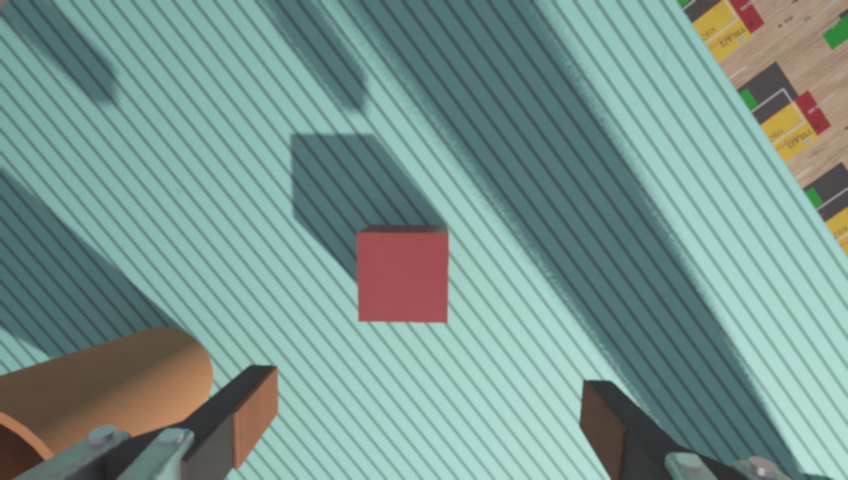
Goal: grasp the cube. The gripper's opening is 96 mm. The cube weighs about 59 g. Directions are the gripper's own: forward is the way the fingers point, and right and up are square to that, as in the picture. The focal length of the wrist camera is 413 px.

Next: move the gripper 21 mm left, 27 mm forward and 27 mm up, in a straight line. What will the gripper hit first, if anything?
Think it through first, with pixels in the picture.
Path of the gripper's tip: [428, 396] to [376, 288]
Height above the table: 95 mm to 67 mm
Nothing is in the way.
Answer: Nothing
